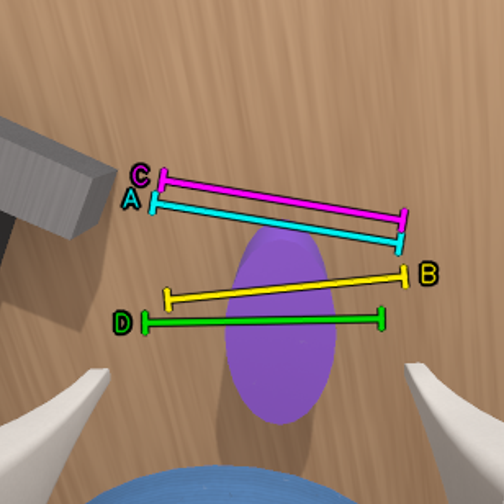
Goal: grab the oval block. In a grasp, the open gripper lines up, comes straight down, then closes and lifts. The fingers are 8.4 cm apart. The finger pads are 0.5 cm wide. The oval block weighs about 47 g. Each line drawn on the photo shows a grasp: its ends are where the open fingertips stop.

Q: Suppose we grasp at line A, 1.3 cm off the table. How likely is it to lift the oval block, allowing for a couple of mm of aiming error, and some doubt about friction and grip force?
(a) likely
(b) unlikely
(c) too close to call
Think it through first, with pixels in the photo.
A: Open fingertips: (153, 203) and (399, 243)
Way in: clear.
The fingers overlap it by 1.4 cm from their tips.
They only catch its edge, so the first finger pushes it aside.
Answer: b
